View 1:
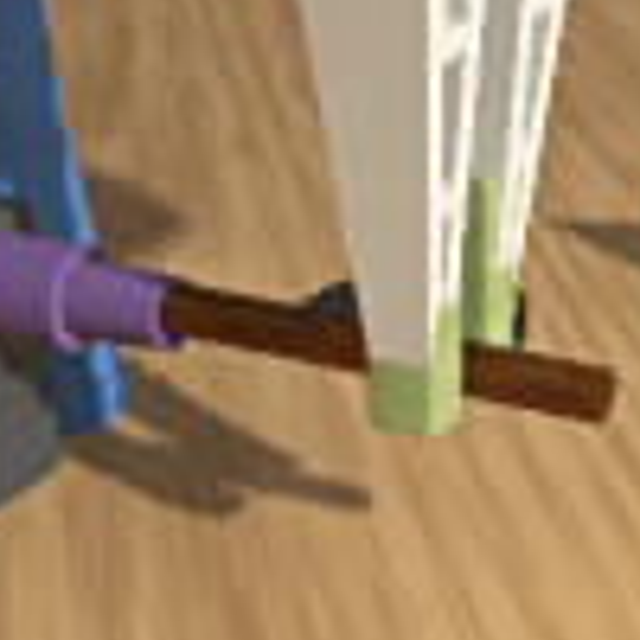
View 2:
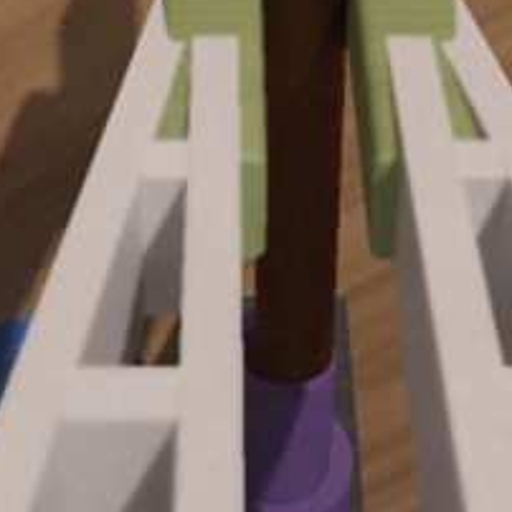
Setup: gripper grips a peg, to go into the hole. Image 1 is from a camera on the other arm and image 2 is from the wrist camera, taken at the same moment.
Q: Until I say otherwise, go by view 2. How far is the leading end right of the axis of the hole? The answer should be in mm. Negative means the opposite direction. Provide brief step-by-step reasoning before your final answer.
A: Leading end at x=294, y=350, hole at x=279, y=350
Gap along the axis ≈ 1.8 mm
Pushed straight in, it lands at x=293, y=364
Its miss has a component of 14.3 px right
Scale that way ≈ 11.44 px/mm
Offset = 14.3 / 11.44 = 1.3 mm
Answer: 1.3
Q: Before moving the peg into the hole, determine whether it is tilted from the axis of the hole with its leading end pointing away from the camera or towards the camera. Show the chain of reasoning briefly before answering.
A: If it were straight, the peg would be seen about 39° from end-on
It's seen about 41° from end-on
Its back end leans 41 - 39 = 2° away from the camera, so its leading end points towards the camera
Answer: Towards
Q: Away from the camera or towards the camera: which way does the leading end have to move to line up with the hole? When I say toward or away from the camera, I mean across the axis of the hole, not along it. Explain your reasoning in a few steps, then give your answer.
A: View 2: leading end at x=294, y=350, hole at x=279, y=350
View 1: leading end at x=179, y=308, hole at x=174, y=314
Let g be the gap along the axis, d the offset away from view 2's camera, and s the offset to the right in view 2
s ≈ 1.2 mm
In view 2 it looks 0.0 mm out along the axis: 0.63 g + 0.77 d - 0.01 s = 0.0
In view 1 it looks -0.8 mm across the axis (down is positive): 0.93 d + 0.36 s = -0.8
Solving: g = 1.6 mm, d = -1.3 mm
Answer: Away
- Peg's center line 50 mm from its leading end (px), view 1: x=533, y=381
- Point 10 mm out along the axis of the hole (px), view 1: x=239, y=325
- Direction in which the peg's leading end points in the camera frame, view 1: [-0.88, -0.23, 0.43]
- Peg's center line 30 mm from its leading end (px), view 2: x=301, y=76
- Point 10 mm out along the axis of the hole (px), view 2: x=282, y=269
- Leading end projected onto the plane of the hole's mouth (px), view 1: x=167, y=306
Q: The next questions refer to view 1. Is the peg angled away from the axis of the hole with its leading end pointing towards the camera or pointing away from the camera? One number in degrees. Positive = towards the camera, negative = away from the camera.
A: 1
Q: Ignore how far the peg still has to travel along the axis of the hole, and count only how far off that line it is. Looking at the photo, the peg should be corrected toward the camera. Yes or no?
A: No
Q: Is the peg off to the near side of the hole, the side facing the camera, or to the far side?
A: near
